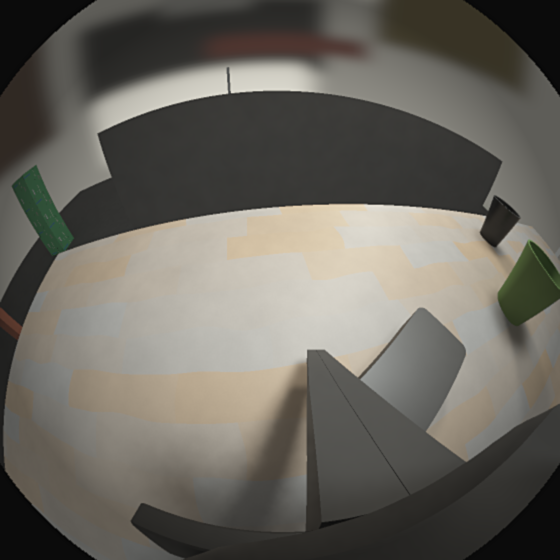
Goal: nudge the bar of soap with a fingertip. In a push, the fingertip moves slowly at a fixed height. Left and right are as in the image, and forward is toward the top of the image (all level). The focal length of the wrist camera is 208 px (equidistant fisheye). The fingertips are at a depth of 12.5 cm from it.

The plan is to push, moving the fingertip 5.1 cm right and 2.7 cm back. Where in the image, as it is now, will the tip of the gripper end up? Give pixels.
[393, 384]

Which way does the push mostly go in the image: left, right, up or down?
right

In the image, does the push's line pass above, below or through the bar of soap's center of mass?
Below it

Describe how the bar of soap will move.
It slides, and turns counterclockwise by about 30° (seen from above).
